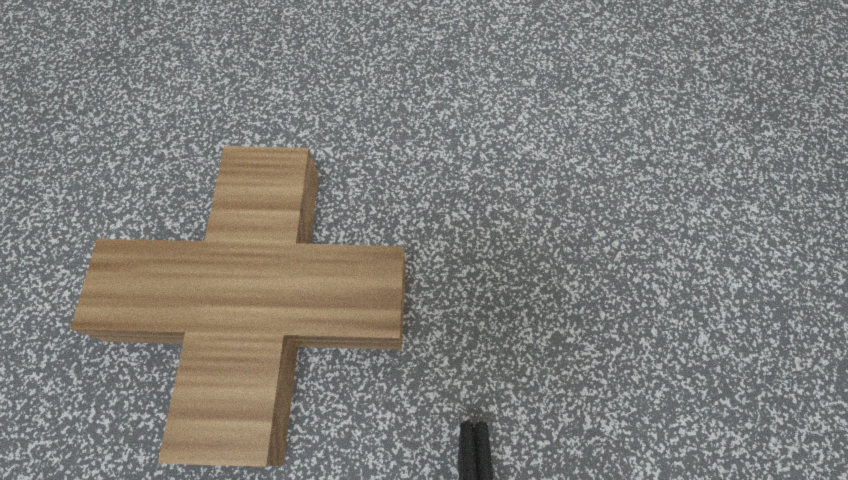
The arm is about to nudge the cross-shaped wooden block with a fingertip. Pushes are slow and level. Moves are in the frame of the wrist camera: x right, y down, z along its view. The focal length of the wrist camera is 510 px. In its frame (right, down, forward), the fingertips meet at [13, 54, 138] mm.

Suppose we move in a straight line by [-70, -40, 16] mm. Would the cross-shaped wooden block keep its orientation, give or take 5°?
Yes.
